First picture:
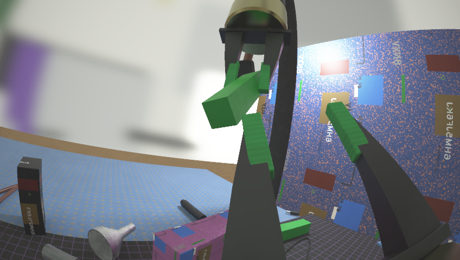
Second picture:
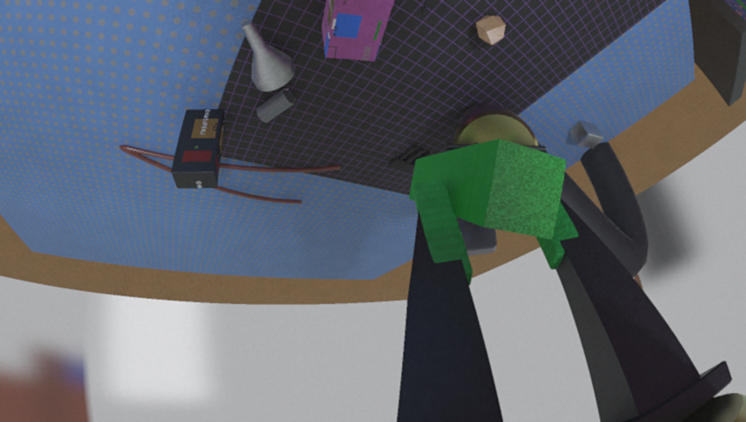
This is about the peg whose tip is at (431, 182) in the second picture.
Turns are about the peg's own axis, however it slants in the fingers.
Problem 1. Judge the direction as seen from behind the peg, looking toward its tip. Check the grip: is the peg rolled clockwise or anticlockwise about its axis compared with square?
Clockwise
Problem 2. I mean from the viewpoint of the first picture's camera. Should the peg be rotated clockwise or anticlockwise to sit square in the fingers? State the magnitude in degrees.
Clockwise, 19°
